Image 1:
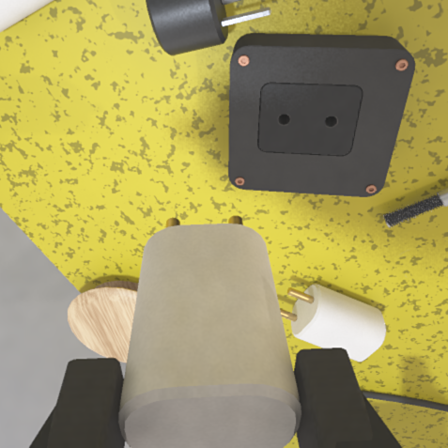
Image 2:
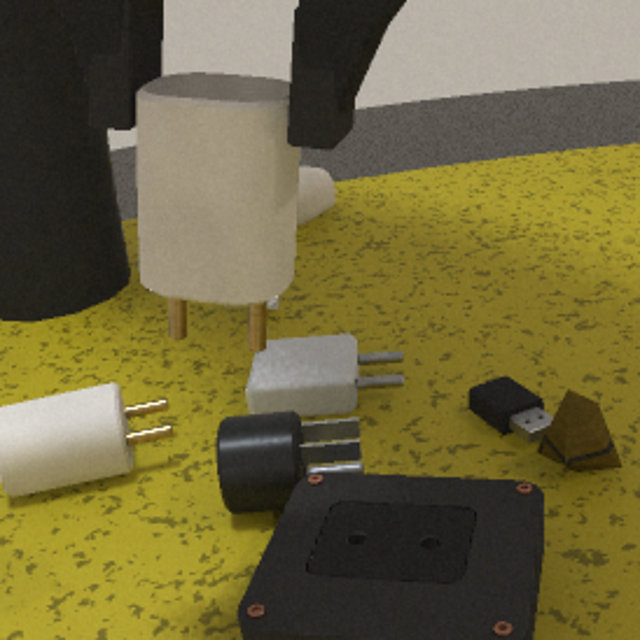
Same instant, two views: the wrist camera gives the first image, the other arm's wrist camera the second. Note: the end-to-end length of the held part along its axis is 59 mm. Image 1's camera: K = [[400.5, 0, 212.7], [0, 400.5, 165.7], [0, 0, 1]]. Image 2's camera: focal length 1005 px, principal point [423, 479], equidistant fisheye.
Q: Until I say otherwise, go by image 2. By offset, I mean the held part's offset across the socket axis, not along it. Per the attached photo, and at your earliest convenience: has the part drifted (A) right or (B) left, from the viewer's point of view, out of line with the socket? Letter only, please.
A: B
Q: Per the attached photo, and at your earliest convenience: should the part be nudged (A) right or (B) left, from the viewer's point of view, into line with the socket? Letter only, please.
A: A
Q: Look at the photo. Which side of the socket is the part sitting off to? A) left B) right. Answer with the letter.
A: A
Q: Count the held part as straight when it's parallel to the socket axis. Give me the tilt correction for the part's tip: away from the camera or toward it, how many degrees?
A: Toward the camera, 3°
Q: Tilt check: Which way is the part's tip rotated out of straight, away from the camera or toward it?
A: The tip is rotated 3° away from the camera.
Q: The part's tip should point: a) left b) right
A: b
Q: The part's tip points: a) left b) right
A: a
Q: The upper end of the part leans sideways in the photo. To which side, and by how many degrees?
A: Right, 9°
